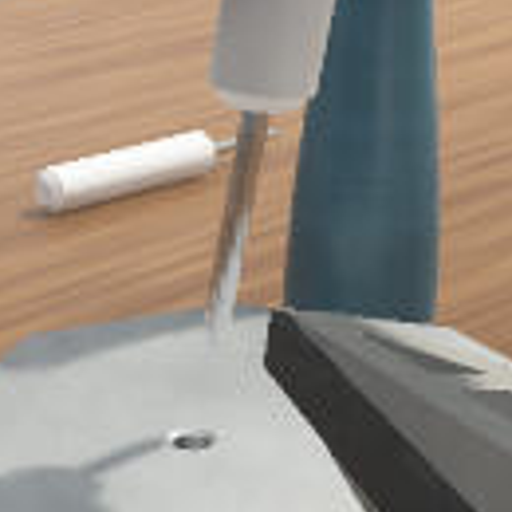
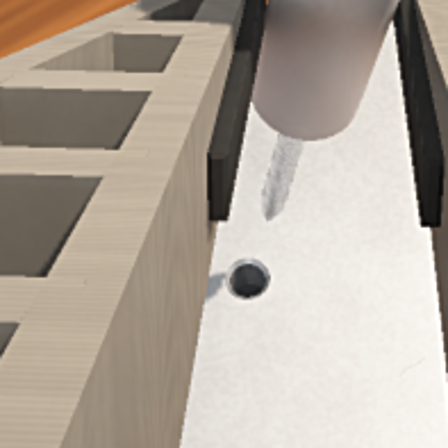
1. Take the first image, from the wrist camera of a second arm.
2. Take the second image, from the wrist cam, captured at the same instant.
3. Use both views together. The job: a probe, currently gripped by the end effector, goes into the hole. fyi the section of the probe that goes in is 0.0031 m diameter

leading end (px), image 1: (210, 353)
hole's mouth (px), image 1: (191, 439)
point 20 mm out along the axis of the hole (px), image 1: (193, 276)
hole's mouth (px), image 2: (247, 278)
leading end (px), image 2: (267, 220)
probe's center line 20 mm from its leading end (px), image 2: (290, 143)
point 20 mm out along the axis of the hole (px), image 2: (240, 208)
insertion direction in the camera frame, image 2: [-0.01, 0.56, 0.83]
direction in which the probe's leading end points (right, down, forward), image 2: [-0.16, 0.53, 0.83]
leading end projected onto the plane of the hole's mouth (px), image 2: (269, 251)
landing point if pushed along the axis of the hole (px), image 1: (209, 424)

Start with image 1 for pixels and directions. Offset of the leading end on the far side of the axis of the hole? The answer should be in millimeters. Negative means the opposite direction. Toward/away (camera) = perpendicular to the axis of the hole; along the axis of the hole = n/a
4.2

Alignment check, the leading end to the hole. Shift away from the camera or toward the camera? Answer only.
toward

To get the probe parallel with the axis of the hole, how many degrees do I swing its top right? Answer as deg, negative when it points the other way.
-9

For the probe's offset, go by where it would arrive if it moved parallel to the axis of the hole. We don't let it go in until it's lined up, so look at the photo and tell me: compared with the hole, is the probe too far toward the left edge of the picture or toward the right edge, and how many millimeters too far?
Toward the right edge, 2.0 mm

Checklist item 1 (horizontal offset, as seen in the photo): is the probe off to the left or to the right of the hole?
Right

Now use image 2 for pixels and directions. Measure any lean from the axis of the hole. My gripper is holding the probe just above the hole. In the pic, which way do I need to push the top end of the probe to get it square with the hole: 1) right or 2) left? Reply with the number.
2

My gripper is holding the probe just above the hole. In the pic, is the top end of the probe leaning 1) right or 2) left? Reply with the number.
1
